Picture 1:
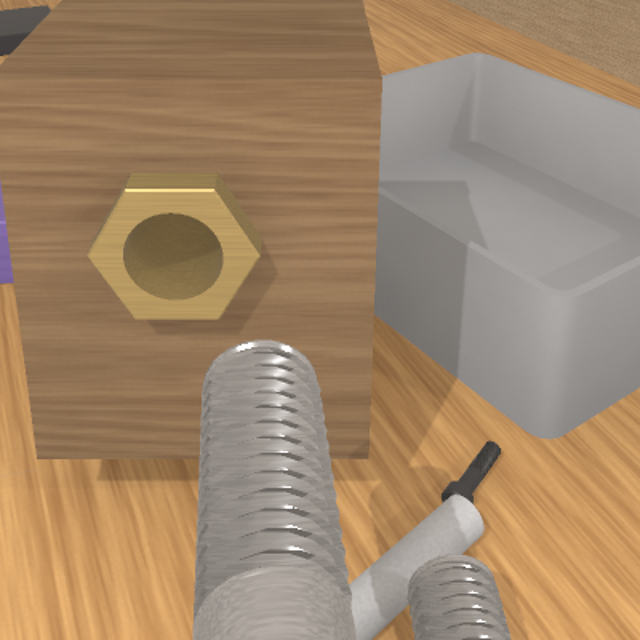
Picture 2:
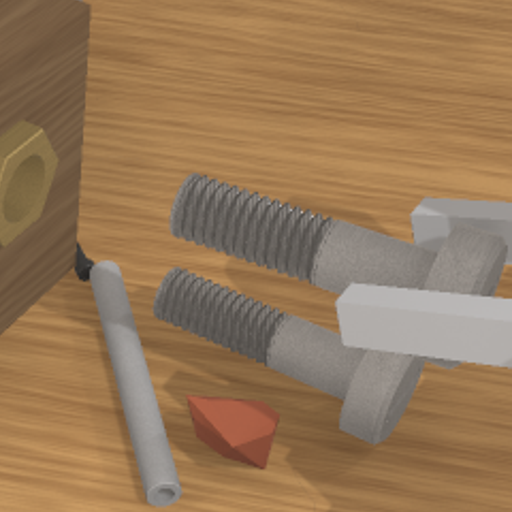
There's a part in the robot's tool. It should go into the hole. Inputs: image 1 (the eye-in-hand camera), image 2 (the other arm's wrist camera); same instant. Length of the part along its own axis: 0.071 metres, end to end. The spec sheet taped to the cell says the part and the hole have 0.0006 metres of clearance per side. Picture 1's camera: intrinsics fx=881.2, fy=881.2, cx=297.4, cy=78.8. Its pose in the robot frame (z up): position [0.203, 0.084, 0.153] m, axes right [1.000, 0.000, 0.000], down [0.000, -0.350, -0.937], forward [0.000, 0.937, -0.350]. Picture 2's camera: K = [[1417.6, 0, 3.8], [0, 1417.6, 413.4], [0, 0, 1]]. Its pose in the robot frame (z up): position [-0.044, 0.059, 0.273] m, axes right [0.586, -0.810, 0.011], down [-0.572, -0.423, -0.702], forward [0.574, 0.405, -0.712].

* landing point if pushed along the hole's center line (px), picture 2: (63, 153)

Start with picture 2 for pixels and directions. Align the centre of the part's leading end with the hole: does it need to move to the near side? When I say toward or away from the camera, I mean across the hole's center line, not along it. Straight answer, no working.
yes
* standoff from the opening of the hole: 33.9 mm
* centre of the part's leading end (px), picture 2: (183, 204)

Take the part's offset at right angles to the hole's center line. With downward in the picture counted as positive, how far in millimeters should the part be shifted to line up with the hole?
+11.4 mm

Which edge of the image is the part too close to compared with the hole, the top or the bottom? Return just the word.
top
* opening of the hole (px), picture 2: (24, 189)
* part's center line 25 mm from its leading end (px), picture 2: (282, 237)
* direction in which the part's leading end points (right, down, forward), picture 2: [-0.85, -0.36, 0.38]
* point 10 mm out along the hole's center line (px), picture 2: (59, 204)
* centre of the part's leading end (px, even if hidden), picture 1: (260, 386)
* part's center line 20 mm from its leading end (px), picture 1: (266, 502)

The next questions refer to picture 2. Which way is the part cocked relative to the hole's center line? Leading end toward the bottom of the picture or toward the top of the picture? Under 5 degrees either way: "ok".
ok
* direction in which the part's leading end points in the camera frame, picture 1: [-0.08, -0.33, 0.94]
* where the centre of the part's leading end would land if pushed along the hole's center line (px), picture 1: (268, 251)
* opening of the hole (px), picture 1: (173, 257)
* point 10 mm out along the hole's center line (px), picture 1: (164, 291)

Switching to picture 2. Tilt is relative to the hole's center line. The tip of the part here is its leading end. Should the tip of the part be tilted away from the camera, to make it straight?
Yes

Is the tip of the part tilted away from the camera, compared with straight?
No
